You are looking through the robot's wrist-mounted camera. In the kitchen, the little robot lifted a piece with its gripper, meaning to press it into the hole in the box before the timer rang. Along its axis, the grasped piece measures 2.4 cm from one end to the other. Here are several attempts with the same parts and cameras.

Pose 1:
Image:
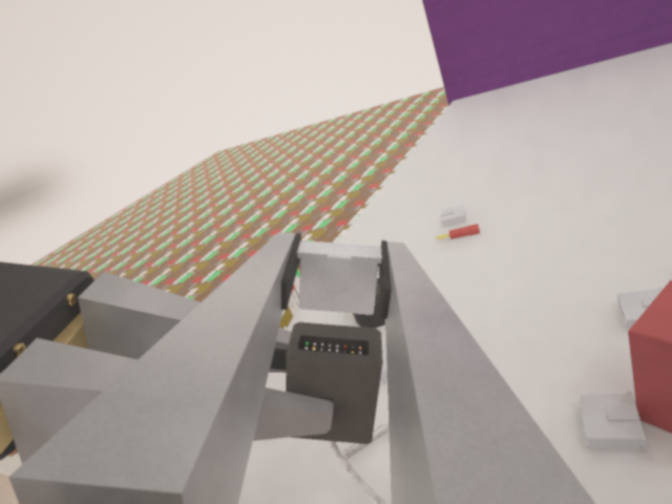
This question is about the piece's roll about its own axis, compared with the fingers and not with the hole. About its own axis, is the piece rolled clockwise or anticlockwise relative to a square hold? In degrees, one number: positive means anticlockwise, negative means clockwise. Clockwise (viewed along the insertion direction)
0
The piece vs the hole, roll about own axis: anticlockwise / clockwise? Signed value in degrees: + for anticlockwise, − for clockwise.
0
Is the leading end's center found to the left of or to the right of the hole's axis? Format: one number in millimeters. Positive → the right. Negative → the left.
0.0
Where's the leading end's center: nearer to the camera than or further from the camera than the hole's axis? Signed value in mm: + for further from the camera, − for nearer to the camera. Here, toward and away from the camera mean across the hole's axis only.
0.1
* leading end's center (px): (336, 305)
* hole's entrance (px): (333, 344)
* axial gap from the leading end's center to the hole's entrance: 18.2 mm

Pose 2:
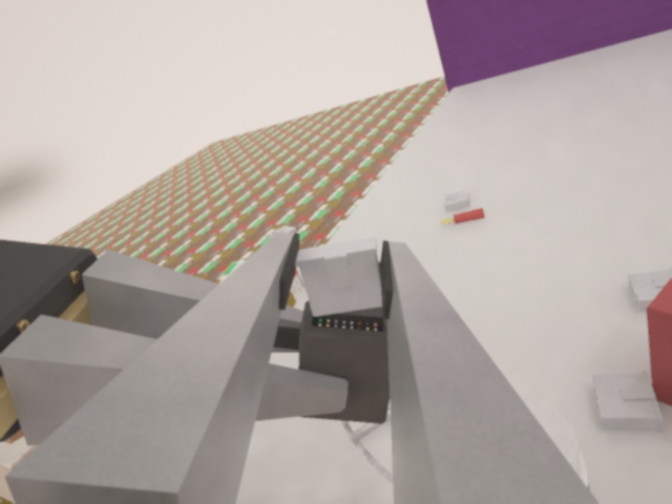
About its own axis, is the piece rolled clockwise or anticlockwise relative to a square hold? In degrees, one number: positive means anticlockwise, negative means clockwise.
0
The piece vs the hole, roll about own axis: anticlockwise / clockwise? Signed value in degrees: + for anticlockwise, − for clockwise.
-1
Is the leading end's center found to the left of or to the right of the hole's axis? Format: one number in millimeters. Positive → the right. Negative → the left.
0.0
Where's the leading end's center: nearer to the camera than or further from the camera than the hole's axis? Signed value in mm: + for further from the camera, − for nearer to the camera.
0.1
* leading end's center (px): (349, 305)
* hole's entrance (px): (348, 321)
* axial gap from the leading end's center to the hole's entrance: 7.5 mm

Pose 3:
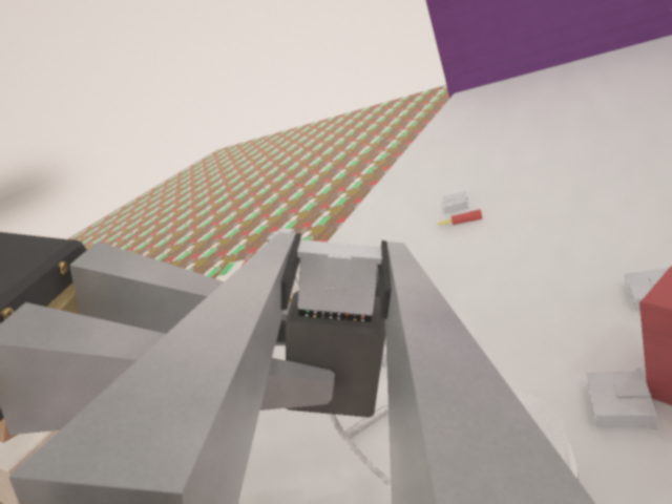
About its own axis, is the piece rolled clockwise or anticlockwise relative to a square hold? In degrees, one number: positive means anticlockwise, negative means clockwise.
0
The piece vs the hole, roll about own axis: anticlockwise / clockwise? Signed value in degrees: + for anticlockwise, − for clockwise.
0
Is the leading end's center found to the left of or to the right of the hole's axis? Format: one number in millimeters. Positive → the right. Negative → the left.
0.0
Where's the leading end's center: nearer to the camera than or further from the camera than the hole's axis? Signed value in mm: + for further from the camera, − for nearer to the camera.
0.0
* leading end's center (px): (335, 305)
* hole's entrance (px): (335, 312)
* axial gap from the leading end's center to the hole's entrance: 3.0 mm

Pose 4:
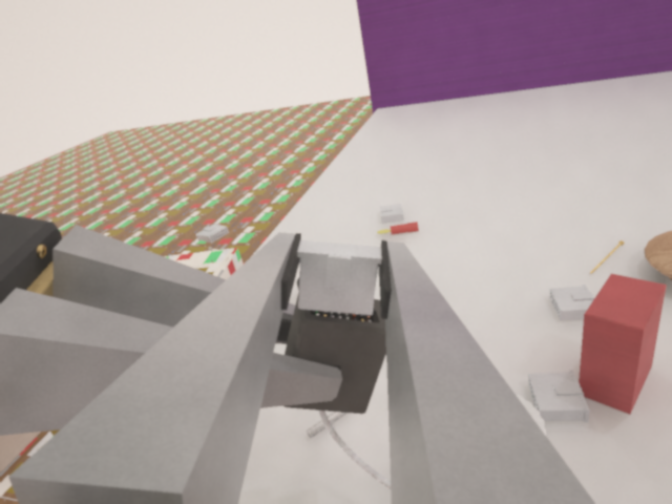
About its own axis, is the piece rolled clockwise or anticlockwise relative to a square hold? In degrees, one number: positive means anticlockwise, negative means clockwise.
0
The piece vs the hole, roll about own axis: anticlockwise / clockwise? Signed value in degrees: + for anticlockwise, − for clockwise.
-10
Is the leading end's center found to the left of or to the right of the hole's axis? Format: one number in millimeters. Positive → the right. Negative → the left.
-3.9
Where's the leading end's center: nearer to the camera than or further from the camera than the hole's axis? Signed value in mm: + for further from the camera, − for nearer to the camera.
-6.4
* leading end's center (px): (335, 305)
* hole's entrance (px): (344, 312)
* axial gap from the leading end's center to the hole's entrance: 5.7 mm

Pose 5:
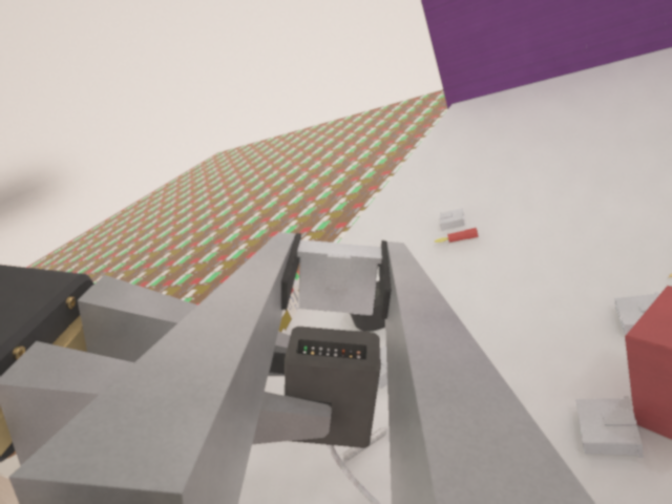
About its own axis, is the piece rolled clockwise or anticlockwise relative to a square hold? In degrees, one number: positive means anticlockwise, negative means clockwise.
0
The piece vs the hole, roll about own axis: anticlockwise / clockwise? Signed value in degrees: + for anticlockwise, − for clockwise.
0
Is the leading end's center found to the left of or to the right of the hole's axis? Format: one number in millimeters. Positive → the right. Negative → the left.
0.0
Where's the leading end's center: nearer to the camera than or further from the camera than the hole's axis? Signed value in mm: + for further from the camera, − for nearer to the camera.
-0.1
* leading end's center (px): (335, 306)
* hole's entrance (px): (332, 349)
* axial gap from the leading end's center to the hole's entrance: 20.3 mm

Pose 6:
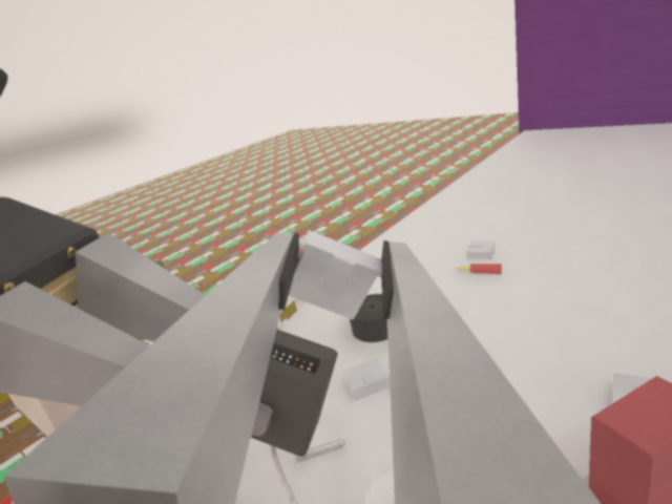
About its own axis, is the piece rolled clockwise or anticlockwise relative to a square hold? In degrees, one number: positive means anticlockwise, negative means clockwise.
-1
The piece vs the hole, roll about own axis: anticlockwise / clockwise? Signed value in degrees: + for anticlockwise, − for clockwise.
11
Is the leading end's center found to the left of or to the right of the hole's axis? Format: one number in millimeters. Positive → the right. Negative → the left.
8.2
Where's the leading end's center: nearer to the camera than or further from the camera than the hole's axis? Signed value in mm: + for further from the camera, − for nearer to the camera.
1.4
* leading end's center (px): (320, 300)
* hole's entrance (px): (286, 355)
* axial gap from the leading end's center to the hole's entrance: 28.5 mm

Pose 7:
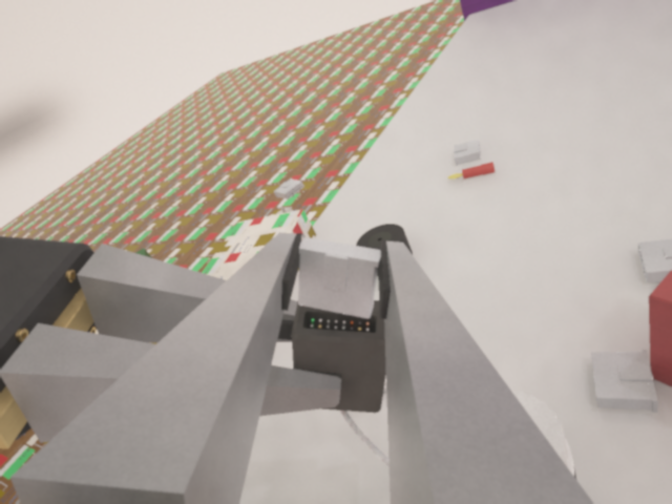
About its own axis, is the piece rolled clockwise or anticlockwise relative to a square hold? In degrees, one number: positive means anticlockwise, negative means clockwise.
-11
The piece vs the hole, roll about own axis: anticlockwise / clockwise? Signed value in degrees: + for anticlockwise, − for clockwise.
-11
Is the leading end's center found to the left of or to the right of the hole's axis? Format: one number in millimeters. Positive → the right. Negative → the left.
-1.9
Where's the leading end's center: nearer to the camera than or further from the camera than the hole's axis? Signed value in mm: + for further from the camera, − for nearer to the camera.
1.3
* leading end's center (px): (335, 305)
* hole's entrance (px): (340, 321)
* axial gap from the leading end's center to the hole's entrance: 6.9 mm

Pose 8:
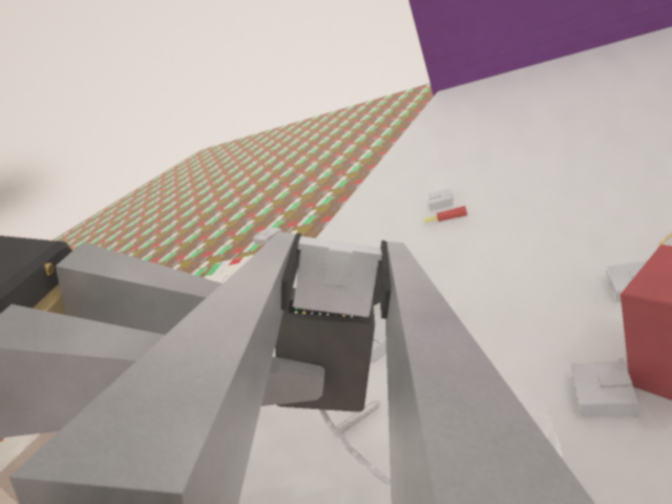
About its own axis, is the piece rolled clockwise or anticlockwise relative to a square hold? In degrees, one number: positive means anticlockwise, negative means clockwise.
2
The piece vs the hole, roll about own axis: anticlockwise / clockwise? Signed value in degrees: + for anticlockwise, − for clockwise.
0
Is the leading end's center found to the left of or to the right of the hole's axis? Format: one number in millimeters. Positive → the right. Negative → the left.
2.6
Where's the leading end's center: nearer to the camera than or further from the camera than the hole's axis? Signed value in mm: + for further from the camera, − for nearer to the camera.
-5.5
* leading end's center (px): (331, 307)
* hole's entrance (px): (324, 308)
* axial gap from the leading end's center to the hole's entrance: 4.4 mm
